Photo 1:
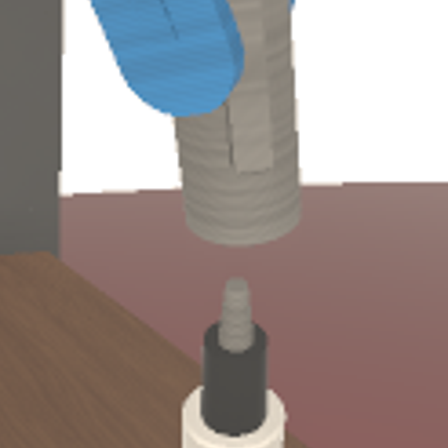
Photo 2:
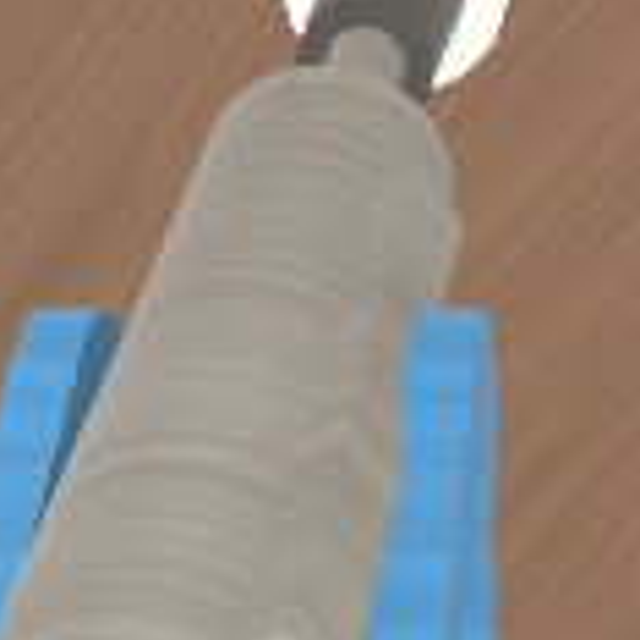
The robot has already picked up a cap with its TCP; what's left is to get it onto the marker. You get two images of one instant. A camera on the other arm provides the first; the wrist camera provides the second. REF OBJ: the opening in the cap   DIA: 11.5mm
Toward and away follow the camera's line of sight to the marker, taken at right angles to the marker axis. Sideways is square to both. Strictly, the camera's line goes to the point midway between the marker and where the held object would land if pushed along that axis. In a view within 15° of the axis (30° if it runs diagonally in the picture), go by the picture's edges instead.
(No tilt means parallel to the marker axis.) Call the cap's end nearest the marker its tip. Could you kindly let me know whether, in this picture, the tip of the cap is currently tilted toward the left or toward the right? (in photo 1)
The tip is tilted toward the right.
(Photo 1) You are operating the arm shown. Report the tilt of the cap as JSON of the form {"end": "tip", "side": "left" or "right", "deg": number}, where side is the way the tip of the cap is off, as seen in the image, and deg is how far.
{"end": "tip", "side": "right", "deg": 5}
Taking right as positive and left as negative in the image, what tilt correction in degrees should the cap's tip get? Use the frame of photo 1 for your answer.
-5°
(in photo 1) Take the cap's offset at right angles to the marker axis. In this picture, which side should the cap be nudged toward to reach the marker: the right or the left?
It should be nudged toward the left.
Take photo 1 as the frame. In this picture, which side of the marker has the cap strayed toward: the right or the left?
It has strayed toward the right.
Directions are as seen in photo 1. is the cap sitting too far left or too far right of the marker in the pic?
too far right
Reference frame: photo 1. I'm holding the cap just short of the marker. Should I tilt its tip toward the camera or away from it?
Away from the camera.
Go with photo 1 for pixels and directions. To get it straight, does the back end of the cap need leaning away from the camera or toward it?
Toward the camera
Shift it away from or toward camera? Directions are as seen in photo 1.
Away
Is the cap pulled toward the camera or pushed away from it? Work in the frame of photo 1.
pulled
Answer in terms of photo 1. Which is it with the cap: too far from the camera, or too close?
Too close to the camera, 1 mm.
